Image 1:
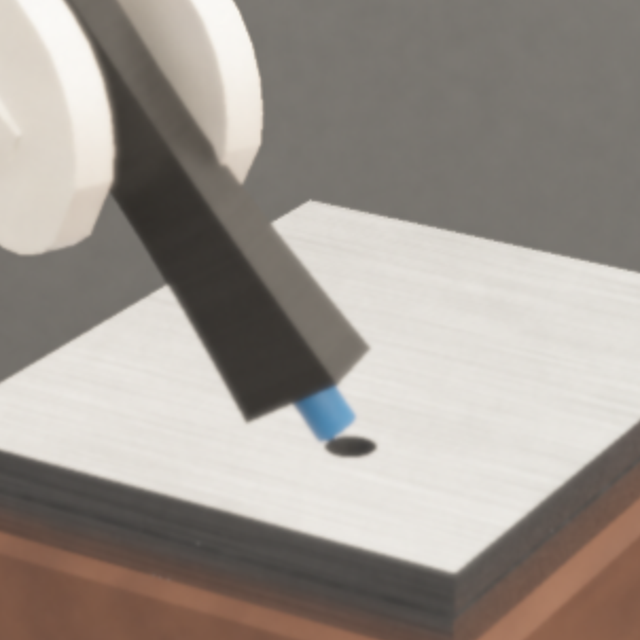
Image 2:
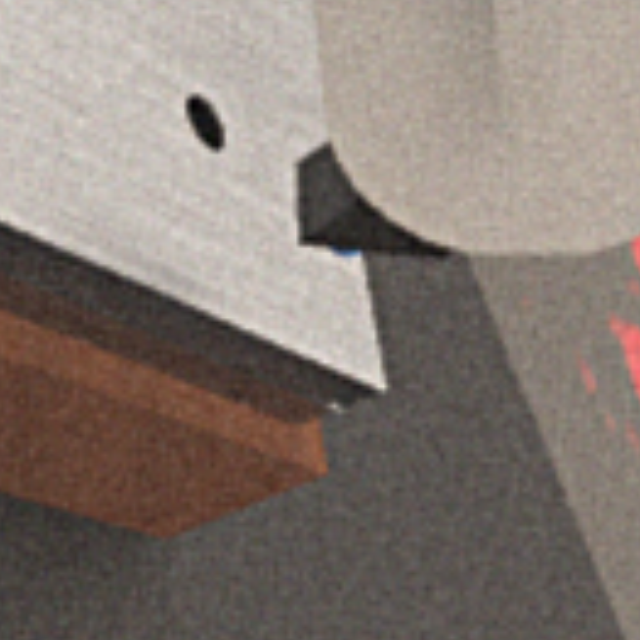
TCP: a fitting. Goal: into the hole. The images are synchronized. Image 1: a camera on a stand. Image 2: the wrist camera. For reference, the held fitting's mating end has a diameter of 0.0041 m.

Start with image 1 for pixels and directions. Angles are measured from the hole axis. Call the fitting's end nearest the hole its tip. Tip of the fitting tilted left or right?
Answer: Right

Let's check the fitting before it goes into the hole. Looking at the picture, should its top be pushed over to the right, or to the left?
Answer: Right

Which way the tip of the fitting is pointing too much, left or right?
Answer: It points too much to the right.

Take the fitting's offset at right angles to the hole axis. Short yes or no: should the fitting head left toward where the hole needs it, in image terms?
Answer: No

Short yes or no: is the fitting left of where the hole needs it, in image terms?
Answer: Yes

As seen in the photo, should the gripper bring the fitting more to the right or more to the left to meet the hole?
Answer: It should bring it more to the right.

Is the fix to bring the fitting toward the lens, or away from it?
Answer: Away from the lens, 12 mm.

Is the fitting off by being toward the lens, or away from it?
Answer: Toward the lens, 12 mm.

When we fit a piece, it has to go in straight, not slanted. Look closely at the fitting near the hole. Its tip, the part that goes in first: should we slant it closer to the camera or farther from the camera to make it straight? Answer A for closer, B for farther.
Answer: B

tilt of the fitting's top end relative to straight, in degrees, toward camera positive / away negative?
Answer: -9°

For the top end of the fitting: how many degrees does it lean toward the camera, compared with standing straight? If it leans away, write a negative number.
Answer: -9°
